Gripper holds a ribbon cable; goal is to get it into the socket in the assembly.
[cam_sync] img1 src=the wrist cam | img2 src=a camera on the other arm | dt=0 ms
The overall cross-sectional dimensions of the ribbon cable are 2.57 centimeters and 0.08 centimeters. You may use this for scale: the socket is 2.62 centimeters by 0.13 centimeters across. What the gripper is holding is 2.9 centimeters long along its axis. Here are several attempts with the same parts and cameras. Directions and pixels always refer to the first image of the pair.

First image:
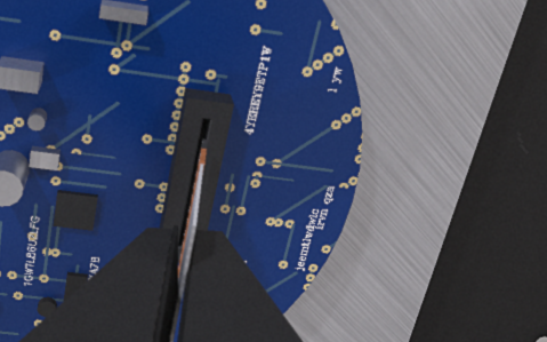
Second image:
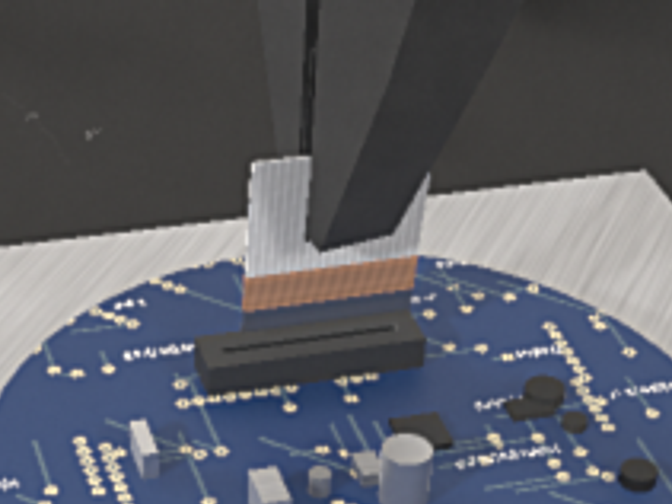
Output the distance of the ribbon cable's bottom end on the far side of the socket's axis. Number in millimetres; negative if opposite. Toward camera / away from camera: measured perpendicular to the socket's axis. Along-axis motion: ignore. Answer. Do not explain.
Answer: 2.1
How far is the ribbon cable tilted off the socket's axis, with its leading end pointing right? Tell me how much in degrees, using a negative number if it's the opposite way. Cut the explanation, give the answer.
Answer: 8
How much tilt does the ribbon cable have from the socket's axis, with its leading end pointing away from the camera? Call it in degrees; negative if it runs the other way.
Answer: 3
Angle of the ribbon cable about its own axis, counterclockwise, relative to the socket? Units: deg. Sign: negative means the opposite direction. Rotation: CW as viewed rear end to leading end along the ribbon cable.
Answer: 0
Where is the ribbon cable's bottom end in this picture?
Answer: (192, 204)
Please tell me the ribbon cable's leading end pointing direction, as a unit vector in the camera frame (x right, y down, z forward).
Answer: [0.09, -0.32, 0.94]

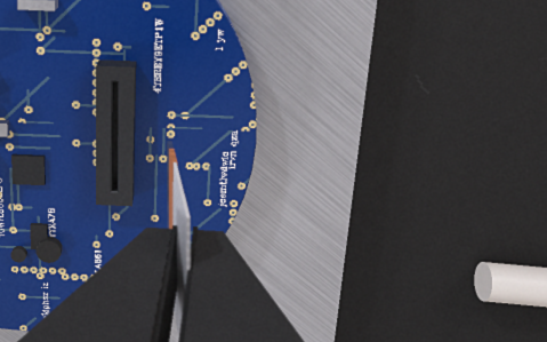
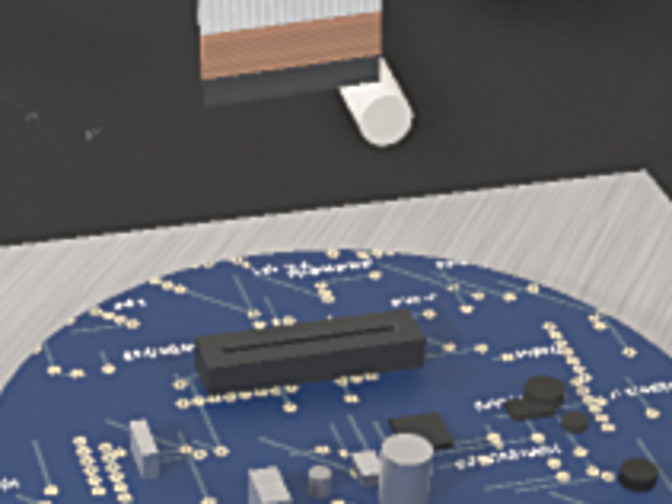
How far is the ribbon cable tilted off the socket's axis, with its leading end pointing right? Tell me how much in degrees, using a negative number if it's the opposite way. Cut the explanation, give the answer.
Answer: -6
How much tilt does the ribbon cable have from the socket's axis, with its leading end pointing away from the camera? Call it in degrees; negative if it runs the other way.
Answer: 2
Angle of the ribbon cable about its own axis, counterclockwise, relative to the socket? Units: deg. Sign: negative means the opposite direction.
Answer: 2
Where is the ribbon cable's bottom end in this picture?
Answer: (169, 208)
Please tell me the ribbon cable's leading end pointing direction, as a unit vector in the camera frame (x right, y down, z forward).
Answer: [-0.09, -0.28, 0.96]

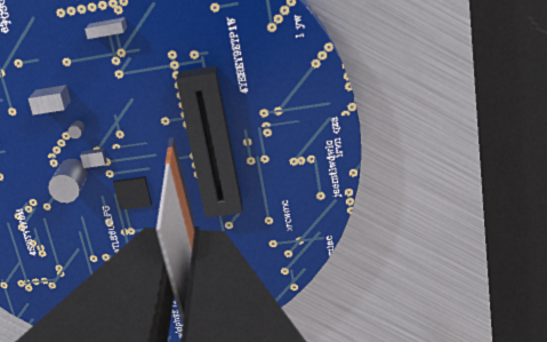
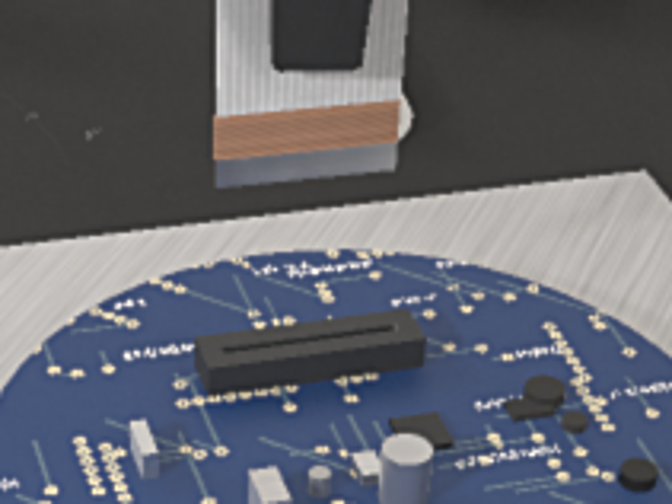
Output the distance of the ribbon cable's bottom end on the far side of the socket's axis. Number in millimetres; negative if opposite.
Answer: -1.5
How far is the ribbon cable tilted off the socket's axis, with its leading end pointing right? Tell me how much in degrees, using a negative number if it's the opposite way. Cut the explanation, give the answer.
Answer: -3
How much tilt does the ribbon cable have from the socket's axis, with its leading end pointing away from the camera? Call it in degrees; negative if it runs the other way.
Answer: 0
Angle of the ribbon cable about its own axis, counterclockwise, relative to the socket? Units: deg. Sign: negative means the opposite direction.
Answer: 1
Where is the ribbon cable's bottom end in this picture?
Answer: (187, 202)
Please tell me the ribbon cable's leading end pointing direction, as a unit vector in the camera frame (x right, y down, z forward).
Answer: [0.06, -0.35, 0.93]

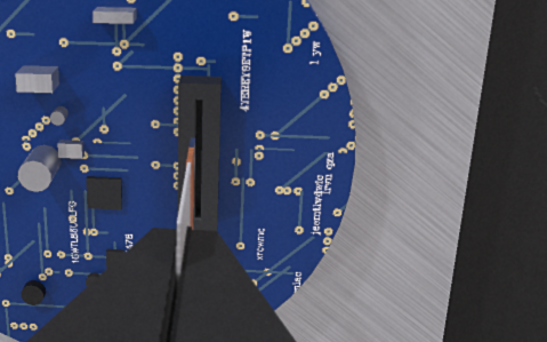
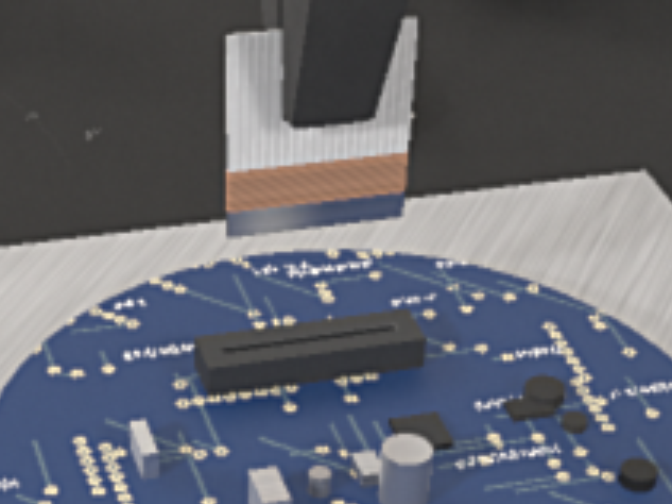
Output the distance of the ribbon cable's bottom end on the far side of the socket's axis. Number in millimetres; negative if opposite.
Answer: 0.0
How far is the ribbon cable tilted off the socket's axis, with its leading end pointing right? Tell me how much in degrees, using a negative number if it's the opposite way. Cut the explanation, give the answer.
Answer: 0
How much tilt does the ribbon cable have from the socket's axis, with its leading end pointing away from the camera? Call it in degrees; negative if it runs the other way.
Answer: 0
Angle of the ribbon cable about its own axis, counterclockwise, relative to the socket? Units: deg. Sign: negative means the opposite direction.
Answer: 0
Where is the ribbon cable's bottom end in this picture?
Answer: (192, 204)
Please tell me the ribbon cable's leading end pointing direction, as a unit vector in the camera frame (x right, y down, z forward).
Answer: [0.09, -0.32, 0.94]
